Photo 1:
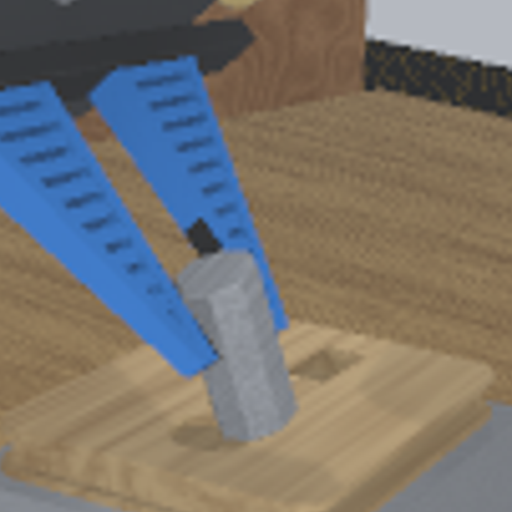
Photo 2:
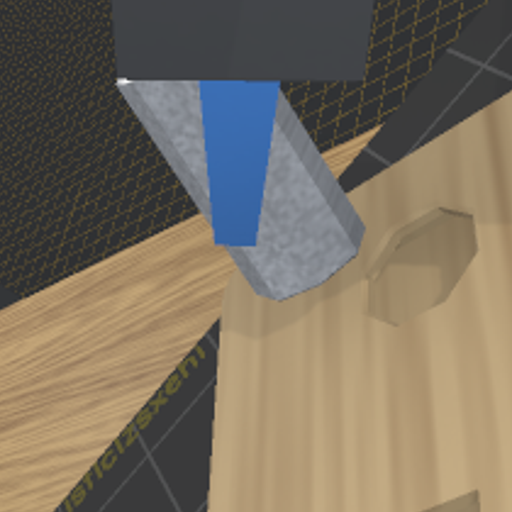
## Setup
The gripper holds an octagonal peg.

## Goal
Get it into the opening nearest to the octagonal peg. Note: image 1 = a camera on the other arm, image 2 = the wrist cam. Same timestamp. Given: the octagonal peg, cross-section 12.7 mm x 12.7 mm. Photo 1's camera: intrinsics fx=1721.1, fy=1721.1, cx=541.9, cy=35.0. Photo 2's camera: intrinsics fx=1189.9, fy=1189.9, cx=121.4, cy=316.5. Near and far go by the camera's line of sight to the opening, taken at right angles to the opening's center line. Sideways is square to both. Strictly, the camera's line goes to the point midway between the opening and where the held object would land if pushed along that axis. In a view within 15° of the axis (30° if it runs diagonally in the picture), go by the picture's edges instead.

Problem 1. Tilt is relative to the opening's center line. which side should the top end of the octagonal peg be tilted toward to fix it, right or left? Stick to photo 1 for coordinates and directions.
right
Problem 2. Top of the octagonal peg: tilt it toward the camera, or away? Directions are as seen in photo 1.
Away
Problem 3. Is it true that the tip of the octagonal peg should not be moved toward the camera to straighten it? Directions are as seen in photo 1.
No
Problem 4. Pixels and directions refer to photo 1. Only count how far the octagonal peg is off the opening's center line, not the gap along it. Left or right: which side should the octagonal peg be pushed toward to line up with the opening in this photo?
left
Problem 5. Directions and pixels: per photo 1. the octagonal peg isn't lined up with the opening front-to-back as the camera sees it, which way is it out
forward, toward the camera
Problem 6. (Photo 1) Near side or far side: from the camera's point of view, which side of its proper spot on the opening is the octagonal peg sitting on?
Near side
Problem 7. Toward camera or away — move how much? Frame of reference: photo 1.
6.4 mm away from the camera.
